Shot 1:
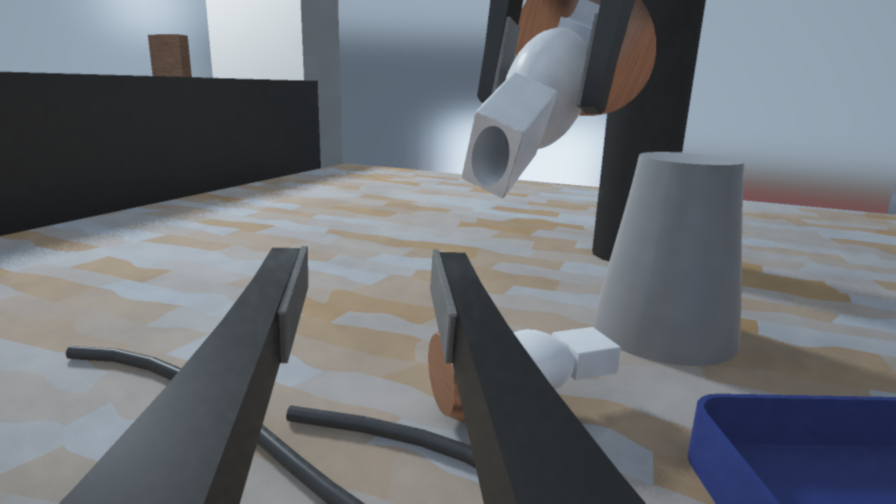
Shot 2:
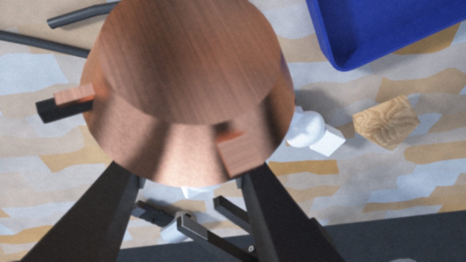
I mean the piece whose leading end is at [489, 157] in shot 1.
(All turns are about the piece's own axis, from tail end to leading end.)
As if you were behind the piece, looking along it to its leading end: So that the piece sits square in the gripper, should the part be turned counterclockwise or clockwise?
clockwise
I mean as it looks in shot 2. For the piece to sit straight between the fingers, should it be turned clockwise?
yes
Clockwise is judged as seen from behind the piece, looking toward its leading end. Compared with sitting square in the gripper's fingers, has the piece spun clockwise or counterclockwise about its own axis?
counterclockwise
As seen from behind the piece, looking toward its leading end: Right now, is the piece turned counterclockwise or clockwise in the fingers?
counterclockwise
